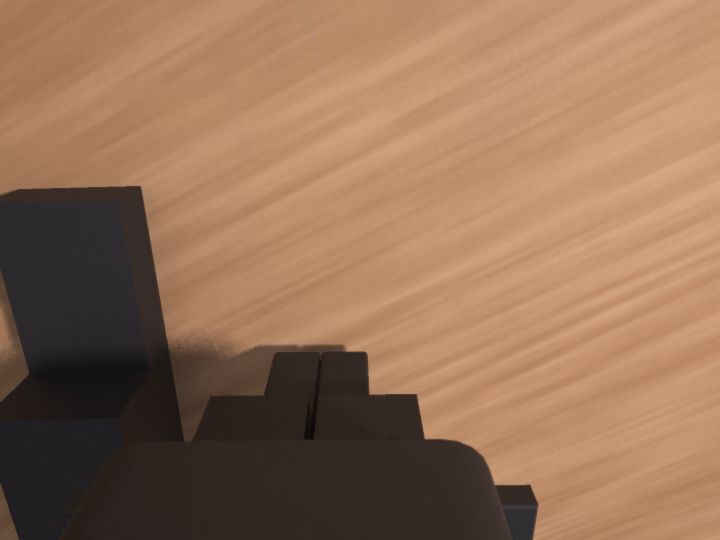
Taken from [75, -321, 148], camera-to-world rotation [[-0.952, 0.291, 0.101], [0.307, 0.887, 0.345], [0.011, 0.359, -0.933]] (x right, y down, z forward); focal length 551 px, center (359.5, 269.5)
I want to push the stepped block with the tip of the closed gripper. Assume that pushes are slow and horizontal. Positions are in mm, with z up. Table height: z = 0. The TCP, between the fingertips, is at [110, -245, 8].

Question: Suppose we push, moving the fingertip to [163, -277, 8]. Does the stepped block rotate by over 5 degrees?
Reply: Yes.
